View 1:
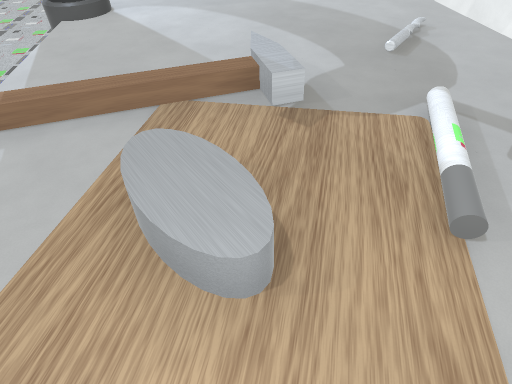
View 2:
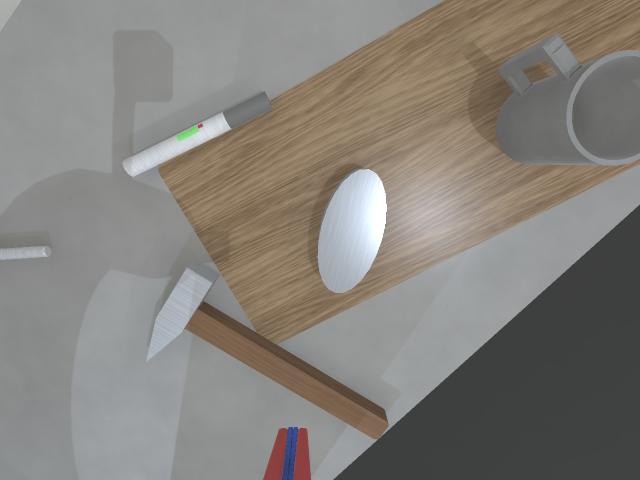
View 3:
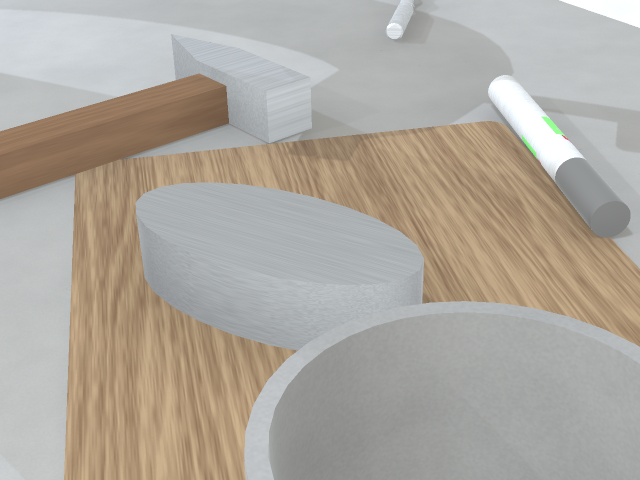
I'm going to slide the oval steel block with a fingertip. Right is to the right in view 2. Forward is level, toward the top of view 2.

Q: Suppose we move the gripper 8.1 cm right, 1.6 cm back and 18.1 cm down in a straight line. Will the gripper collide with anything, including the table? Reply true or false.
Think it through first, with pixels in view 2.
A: Path of the gripper's tip: [293, 437] to [396, 307]
Height above the table: 20.8 cm to 2.6 cm
Nothing is in the way.
Answer: false
